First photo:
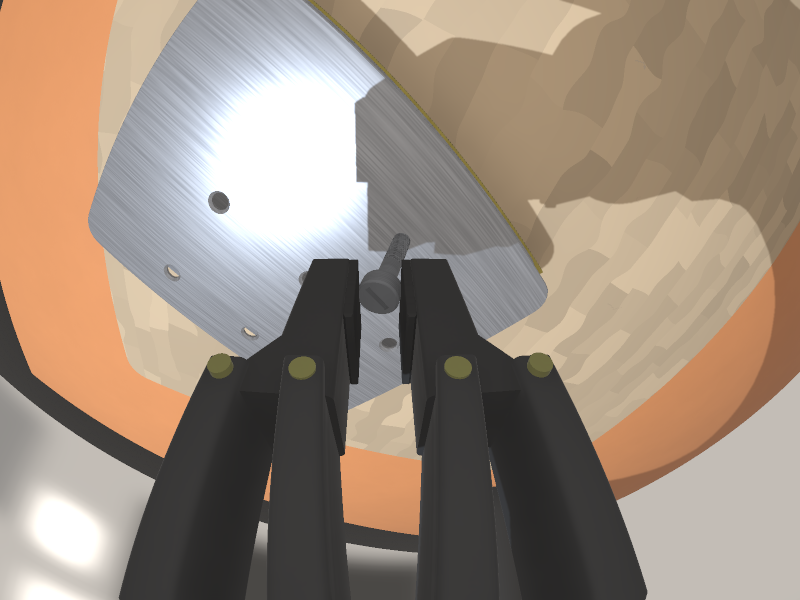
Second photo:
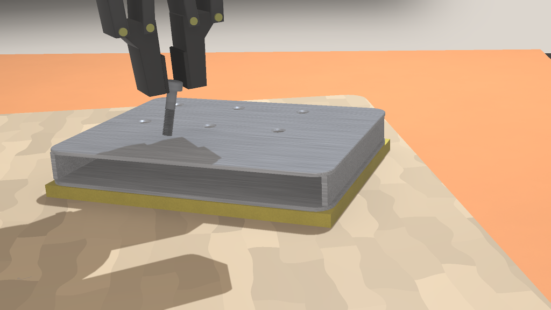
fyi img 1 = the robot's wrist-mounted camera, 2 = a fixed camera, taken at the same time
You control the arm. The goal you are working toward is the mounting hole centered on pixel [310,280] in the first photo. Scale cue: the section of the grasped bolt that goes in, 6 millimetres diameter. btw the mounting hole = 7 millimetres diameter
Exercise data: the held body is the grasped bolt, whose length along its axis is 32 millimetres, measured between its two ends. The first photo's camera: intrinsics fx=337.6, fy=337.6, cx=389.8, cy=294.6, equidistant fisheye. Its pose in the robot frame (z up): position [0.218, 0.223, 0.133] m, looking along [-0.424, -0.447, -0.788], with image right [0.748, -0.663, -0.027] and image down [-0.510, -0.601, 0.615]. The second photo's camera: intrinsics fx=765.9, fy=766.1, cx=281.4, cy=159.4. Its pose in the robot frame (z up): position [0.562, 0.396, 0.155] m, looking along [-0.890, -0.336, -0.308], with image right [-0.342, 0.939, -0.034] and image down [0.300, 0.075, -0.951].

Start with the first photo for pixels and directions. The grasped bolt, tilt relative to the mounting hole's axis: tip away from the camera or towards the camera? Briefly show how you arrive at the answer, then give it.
If it were straight, the grasped bolt would be seen about 29° from end-on
It's seen about 31° from end-on
Its rear end leans 31 - 29 = 2° away from the camera, so its tip points towards the camera
So: towards

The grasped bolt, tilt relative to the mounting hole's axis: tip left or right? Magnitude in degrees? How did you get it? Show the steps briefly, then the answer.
Tip at (401, 240)
30 mm back along its center line: (379, 294)
If it were straight, that would be at (402, 295)
The difference has a component of 22.0 px left
At about 3.79 px/mm, that's 22.0 / 3.79 = 5.8 mm
Its rear end leans asin(5.8 / 30) = 11° that way, so its tip points right
So: right, 11 deg

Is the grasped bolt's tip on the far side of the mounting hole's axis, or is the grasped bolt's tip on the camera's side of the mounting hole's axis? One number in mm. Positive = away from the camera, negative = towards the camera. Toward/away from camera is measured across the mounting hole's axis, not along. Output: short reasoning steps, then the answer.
The first photo: tip at (401, 240), mounting hole at (310, 280)
The second photo: tip at (167, 135), mounting hole at (209, 125)
Let g be the gap along the axis, d the offset away from the first photo's camera, and s the offset to the right in the first photo
s ≈ 29.1 mm
In the first photo it looks -23.2 mm out along the axis: 0.62 g + 0.77 d - 0.14 s = -23.2
In the second photo it looks -3.9 mm out along the axis: 0.97 g + 0.26 d - 0.04 s = -3.9
Solving: g = 4.9 mm, d = -28.8 mm
So: -28.8

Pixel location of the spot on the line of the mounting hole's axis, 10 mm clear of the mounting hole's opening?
(304, 296)

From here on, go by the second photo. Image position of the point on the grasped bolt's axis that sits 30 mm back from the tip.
(172, 84)

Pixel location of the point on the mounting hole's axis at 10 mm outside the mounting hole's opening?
(208, 110)

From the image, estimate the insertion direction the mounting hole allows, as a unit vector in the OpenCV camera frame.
[0.03, 0.95, 0.31]

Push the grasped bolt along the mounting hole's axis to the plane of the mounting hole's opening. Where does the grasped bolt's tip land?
(167, 142)

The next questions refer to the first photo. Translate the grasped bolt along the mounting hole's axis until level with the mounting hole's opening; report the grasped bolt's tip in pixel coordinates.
(401, 233)

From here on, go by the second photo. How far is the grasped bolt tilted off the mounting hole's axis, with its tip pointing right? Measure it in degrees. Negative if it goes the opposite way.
-11

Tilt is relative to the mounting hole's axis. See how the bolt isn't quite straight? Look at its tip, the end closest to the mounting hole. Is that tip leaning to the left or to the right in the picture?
Left
